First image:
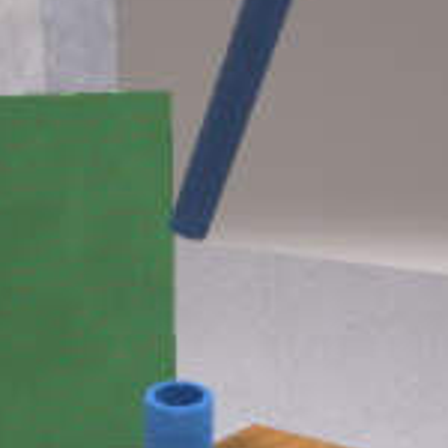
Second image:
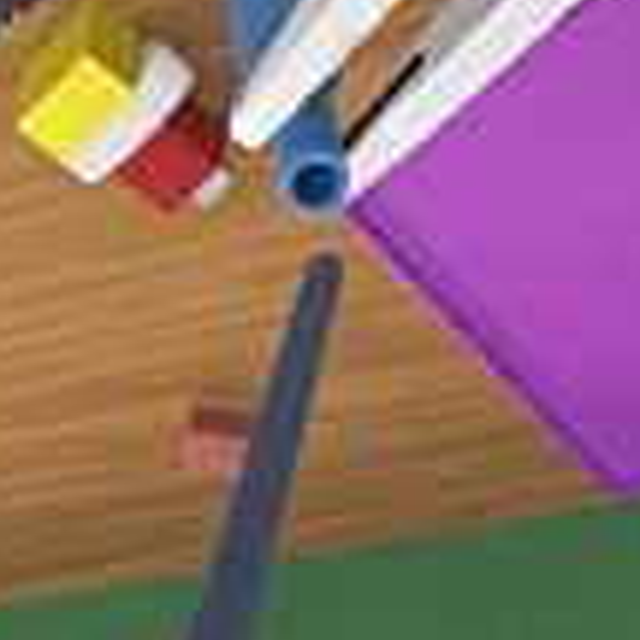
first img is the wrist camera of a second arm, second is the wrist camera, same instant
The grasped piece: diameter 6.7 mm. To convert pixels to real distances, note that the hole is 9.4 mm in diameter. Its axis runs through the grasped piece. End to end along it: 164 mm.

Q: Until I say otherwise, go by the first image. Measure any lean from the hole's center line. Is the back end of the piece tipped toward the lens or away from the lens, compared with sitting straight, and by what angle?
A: Toward the lens, 6°

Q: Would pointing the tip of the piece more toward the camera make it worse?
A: No

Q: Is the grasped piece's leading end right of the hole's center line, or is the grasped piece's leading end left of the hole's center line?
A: right

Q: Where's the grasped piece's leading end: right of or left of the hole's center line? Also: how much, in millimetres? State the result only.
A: 1 mm right

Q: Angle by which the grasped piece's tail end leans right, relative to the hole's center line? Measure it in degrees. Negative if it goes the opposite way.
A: 18

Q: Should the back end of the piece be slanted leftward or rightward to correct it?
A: It should be slanted leftward.
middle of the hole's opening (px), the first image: (179, 394)
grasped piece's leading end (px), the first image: (187, 231)
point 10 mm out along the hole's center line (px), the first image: (179, 344)
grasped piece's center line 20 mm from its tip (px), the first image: (228, 112)
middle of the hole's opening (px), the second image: (316, 185)
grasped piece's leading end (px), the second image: (325, 271)
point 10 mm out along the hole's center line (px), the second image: (322, 212)
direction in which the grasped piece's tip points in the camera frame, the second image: [0.14, -0.47, 0.87]
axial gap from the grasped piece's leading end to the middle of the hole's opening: 30 mm
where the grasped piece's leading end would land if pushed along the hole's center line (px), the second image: (307, 185)
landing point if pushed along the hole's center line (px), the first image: (186, 392)

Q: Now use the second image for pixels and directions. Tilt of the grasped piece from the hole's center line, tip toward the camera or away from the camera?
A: away

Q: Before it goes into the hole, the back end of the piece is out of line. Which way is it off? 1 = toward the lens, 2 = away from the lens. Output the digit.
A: 1

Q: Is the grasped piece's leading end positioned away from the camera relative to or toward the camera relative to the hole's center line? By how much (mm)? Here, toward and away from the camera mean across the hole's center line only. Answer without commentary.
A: 0 mm

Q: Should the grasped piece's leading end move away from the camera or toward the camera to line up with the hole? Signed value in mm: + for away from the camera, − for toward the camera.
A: 0
